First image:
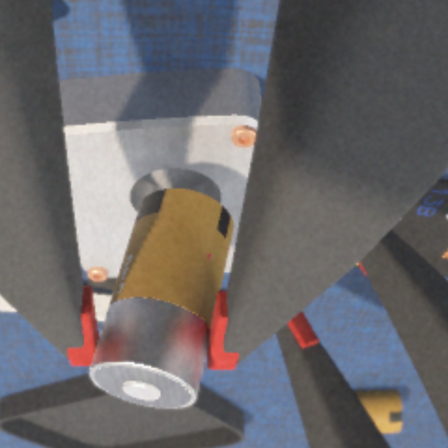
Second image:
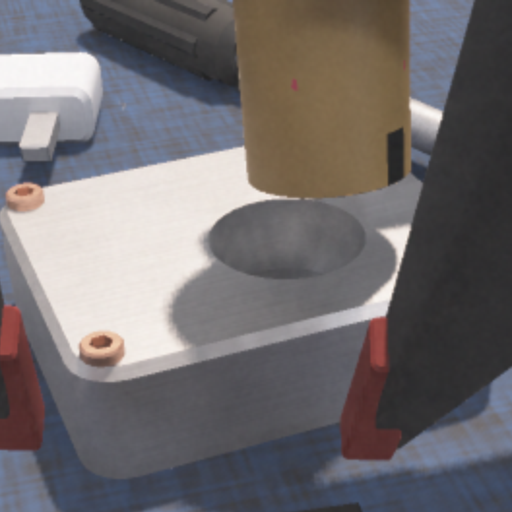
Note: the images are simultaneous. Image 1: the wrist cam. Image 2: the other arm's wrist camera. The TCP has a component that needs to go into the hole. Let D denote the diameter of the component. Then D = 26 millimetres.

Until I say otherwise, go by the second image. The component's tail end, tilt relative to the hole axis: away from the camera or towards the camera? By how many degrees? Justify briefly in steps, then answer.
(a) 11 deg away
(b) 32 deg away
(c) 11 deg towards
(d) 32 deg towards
If it were straight, the component would be seen about 63° from end-on
It's seen about 74° from end-on
Its tail end leans 74 - 63 = 11° away from the camera, so its leading end points towards the camera
Answer: a

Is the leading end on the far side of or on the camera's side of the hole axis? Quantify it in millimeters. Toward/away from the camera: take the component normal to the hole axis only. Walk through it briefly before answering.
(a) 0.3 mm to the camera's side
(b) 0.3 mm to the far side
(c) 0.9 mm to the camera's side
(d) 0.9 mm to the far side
The second image: leading end at (328, 174), hole at (286, 236)
The first image: leading end at (186, 218), hole at (175, 198)
Let g be the gap along the axis, d the offset away from the second image's camera, and s the offset to the right in the second image
s ≈ 6.7 mm
In the second image it looks 9.6 mm out along the axis: 0.86 g + 0.5 d - 0.01 s = 9.6
In the first image it looks 3.0 mm across the axis (right is positive): -0.95 d + 0.32 s = 3.0
Solving: g = 11.8 mm, d = -0.9 mm
Answer: c

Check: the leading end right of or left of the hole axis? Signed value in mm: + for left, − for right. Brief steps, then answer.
Leading end at (328, 174), hole at (286, 236)
Gap along the axis ≈ 11.8 mm
Pushed straight in, it lands at (326, 239)
Its miss has a component of 40.1 px right
Scale that way ≈ 6.0 px/mm
Offset = 40.1 / 6.0 = 6.7 mm
Answer: -6.7

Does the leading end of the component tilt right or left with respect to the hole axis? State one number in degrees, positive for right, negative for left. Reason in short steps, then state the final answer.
Leading end at (328, 174)
20 mm back along its center line: (322, 43)
If it were straight, that would be at (332, 50)
The difference has a component of 9.4 px left
At about 6.73 px/mm, that's 9.4 / 6.73 = 1.4 mm
Its tail end leans asin(1.4 / 20) = 4° that way, so its leading end points right
Answer: 4
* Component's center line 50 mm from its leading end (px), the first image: (142, 388)
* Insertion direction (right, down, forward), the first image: [0.02, -0.92, 0.39]
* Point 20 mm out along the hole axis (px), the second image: (287, 123)
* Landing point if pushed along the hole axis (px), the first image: (186, 185)

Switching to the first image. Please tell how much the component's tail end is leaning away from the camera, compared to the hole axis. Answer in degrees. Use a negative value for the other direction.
0
